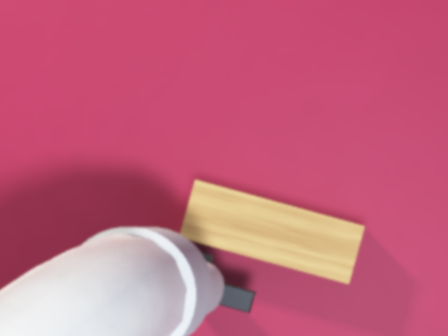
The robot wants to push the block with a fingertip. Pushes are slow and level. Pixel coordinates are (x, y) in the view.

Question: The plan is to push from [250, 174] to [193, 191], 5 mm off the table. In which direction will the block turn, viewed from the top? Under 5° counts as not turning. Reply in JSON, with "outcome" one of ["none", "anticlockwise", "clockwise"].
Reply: {"outcome": "anticlockwise"}
